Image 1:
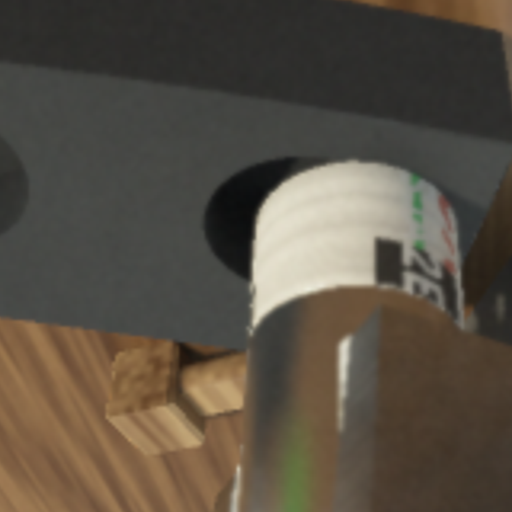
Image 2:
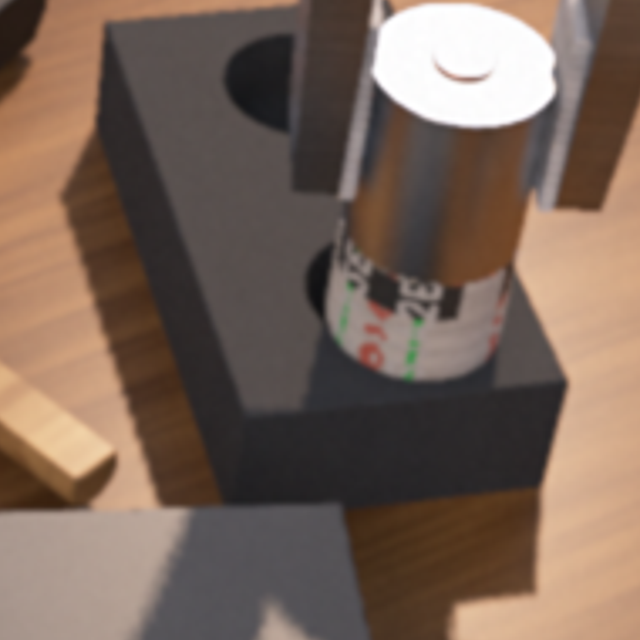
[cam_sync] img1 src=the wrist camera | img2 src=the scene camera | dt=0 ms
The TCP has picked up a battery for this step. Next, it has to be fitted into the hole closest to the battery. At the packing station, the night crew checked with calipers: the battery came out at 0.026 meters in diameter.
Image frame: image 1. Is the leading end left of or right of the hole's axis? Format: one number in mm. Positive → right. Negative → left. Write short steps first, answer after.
Leading end at (356, 231), hole at (304, 229)
Gap along the axis ≈ 0.2 mm
Pushed straight in, it lands at (356, 230)
Its miss has a component of 51.8 px right
Scale that way ≈ 7.7 px/mm
Offset = 51.8 / 7.7 = 6.7 mm
So: 6.7
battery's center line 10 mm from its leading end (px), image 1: (356, 291)
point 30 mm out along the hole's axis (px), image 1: (297, 426)
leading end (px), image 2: (412, 319)
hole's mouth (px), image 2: (391, 290)
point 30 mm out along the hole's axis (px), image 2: (419, 141)
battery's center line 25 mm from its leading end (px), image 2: (437, 195)
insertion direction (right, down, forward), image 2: [-0.03, 0.74, 0.68]
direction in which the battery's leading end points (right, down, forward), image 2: [-0.03, 0.74, 0.68]
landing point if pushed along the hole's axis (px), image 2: (412, 320)

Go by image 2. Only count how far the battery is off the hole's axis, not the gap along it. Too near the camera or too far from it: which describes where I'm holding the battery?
Too near the camera.
